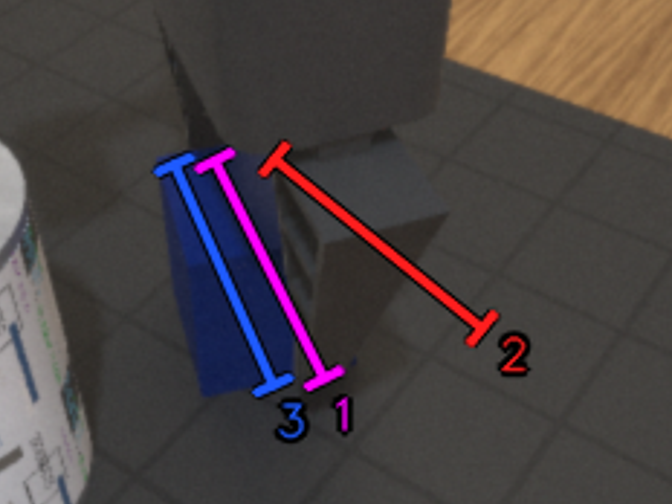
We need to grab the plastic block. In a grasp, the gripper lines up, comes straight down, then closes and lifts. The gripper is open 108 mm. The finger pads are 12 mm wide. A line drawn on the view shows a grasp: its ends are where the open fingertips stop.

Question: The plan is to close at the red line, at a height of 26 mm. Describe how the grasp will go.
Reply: It slips out as the fingers close.
